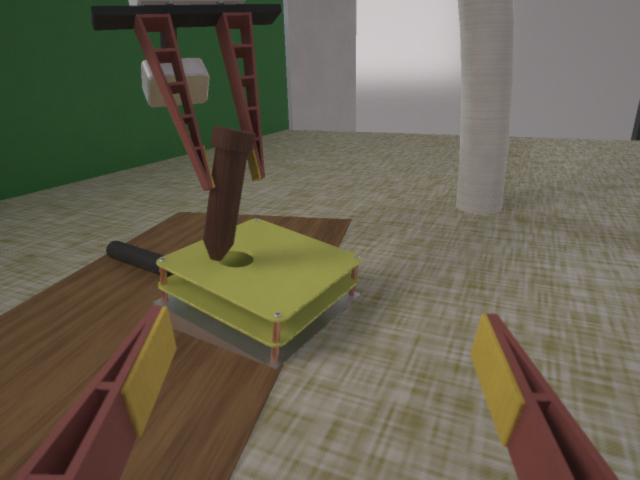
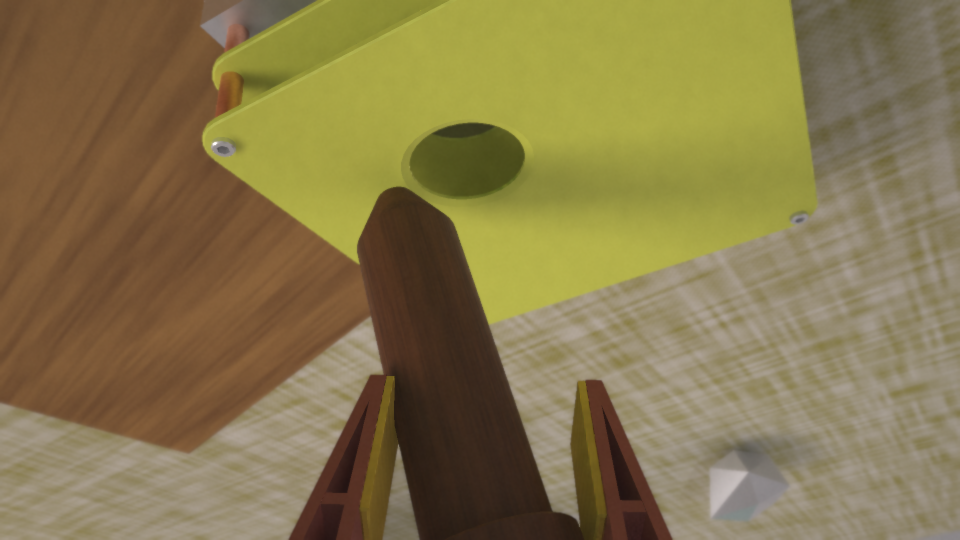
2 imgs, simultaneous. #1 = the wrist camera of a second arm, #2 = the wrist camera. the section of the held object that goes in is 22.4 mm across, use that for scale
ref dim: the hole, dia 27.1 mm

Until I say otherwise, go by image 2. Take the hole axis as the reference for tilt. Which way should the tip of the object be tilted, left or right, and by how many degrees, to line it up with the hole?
Right, 10 degrees

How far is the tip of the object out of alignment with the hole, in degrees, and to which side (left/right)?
10 degrees, left

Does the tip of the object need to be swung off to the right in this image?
Yes.

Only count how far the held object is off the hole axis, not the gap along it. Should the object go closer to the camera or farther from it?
Closer

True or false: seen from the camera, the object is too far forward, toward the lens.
False

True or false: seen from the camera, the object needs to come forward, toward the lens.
True

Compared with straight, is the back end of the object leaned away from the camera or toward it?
Toward the camera

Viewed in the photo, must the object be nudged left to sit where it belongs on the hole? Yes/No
No

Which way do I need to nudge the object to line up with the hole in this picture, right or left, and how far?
Right, 17 mm
